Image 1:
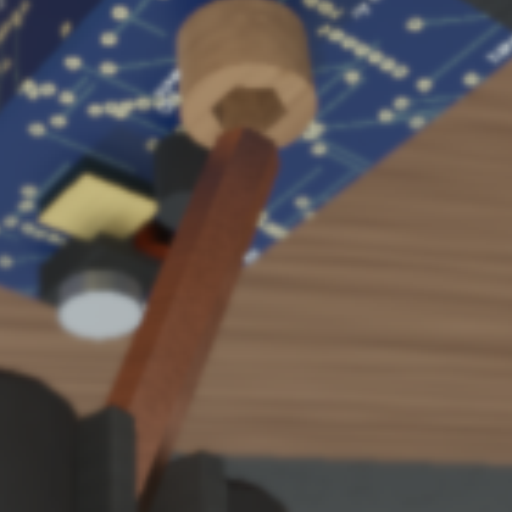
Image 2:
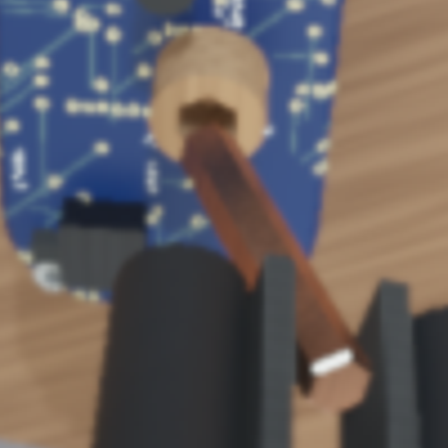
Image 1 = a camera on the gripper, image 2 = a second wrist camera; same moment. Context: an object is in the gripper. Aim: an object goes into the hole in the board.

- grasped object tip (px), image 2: [206, 148]
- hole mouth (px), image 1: [249, 110]
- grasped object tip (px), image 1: [250, 147]
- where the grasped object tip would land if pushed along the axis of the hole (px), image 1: [246, 110]
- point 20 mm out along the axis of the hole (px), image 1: [271, 329]

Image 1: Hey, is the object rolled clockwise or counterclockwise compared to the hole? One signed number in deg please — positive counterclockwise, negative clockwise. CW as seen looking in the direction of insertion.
-12

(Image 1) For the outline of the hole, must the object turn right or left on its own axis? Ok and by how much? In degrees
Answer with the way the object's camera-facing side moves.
left, 12 deg
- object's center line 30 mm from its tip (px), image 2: [311, 336]
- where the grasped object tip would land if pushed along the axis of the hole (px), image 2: [209, 122]
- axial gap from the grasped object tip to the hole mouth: 4 mm
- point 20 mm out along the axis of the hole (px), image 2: [193, 278]
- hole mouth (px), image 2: [207, 122]

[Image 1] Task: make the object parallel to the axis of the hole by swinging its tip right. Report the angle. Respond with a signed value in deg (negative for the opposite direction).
-21

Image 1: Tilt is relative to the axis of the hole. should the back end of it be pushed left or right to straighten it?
right
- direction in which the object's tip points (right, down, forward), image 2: [-0.33, -0.38, 0.87]
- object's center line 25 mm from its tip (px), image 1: [140, 422]
